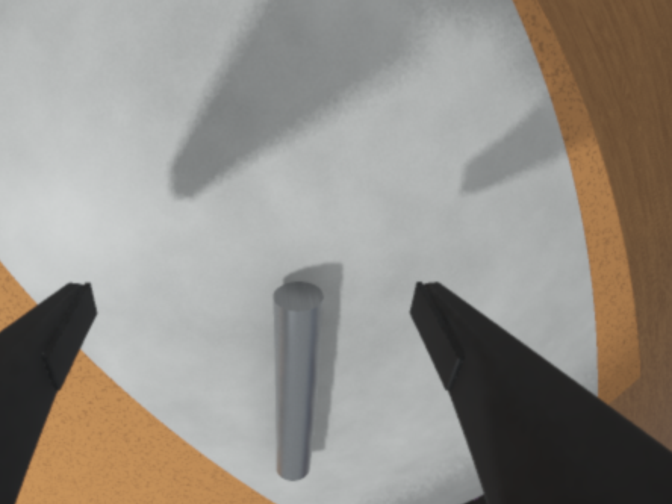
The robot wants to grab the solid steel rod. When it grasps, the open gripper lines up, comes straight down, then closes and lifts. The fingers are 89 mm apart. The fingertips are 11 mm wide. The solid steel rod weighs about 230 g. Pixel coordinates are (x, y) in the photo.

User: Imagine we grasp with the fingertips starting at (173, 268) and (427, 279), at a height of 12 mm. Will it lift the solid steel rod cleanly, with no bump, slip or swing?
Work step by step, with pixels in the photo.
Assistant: Way in: clear.
Between the pads: nothing. They close 4 mm to the side of it.
Answer: No.
